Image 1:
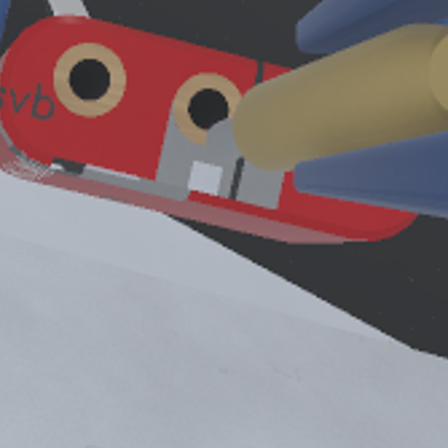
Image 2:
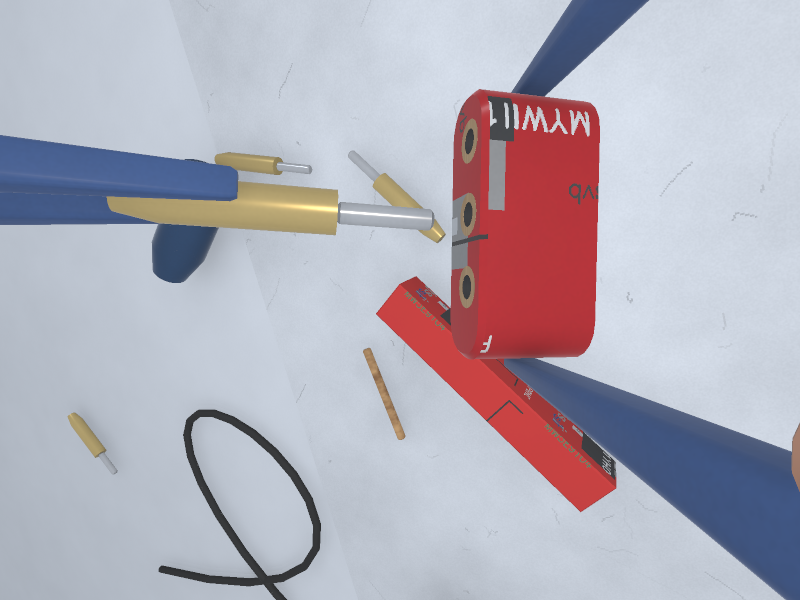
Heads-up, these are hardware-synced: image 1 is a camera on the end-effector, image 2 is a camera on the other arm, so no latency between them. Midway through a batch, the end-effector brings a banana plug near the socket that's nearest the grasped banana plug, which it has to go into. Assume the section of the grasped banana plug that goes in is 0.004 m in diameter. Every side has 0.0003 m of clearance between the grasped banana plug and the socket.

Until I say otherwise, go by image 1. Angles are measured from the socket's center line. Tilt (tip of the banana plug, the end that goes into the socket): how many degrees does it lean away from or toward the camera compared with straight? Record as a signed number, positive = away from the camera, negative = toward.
2.4°
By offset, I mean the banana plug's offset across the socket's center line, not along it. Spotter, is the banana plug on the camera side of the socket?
Yes
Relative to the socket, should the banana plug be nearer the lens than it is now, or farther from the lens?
Farther
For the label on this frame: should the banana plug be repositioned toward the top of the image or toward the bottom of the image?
Top
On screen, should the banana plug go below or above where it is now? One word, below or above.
above
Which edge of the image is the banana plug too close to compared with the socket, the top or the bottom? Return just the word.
bottom
